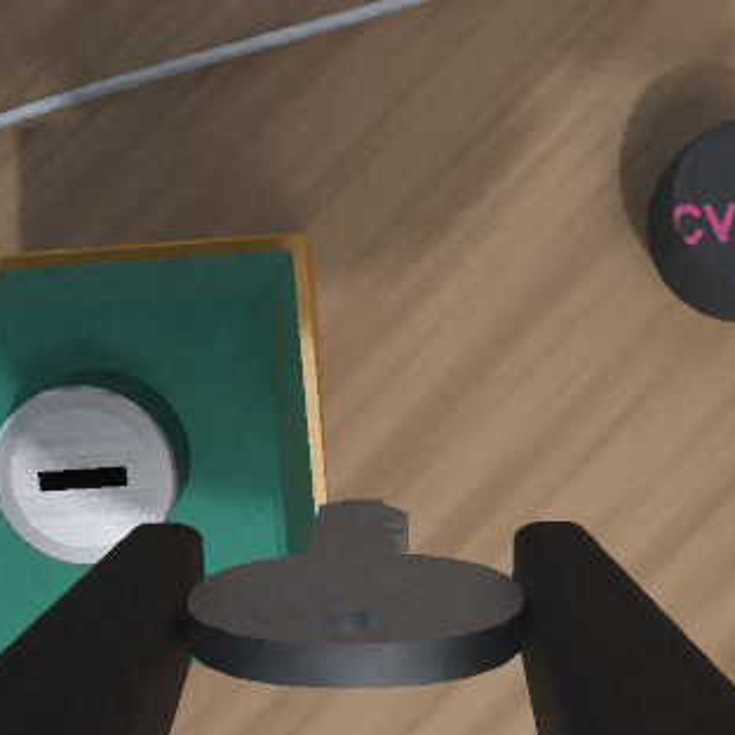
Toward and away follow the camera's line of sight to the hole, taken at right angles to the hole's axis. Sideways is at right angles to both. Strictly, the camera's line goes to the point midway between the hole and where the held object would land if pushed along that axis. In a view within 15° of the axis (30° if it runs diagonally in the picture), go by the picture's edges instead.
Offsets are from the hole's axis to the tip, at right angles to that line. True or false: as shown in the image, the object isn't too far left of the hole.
True

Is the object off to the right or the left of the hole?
It's off to the right.

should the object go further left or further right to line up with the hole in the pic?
further left

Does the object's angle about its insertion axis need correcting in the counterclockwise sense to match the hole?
Yes.

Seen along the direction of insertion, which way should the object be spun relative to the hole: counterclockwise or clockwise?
It should be spun counterclockwise.

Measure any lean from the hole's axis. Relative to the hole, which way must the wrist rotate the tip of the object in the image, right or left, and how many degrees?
Left, 2.6 degrees

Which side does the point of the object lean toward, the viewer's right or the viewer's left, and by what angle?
The viewer's right, 2.6°

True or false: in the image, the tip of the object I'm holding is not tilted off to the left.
True

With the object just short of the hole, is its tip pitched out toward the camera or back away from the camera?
Back away from the camera
